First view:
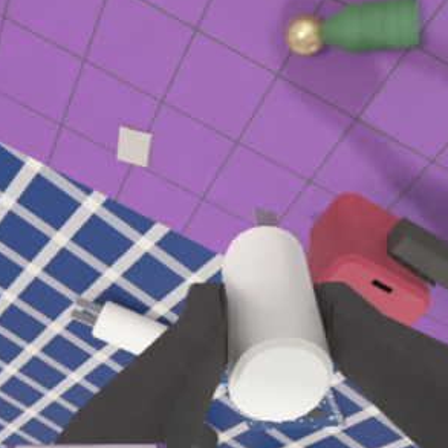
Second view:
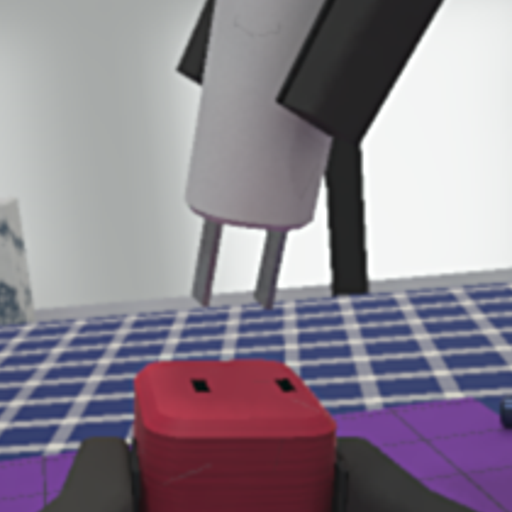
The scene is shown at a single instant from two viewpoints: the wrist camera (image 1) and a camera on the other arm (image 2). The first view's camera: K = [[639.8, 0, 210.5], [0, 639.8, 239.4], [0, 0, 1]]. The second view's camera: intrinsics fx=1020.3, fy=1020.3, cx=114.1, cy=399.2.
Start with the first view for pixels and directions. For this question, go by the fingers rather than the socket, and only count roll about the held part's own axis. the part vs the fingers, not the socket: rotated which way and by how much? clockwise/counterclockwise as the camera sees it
clockwise, 16°

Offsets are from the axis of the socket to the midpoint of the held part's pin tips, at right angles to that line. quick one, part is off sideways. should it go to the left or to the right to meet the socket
to the right

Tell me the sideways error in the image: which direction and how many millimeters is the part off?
Left, 34 mm

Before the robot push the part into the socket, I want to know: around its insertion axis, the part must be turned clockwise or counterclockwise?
Clockwise

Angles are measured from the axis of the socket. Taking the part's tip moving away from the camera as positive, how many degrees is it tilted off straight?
2°

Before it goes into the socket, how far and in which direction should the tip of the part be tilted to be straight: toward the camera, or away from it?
2° toward the camera

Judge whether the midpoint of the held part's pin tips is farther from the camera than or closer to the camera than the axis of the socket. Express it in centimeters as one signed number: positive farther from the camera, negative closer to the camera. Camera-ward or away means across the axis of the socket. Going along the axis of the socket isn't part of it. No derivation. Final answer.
-2.7

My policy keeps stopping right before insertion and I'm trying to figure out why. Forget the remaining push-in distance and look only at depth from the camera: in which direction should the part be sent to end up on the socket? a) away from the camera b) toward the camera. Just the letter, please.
a
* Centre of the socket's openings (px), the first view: [369, 299]
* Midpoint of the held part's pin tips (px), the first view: [257, 230]
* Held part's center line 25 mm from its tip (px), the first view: [264, 279]
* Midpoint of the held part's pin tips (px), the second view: [231, 303]
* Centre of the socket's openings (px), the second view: [242, 385]
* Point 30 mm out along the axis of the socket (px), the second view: [251, 179]
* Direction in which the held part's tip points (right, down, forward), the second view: [-0.13, 0.90, 0.41]
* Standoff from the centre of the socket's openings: 0.3 cm
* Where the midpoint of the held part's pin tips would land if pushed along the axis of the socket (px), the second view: [230, 321]
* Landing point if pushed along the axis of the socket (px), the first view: [258, 223]
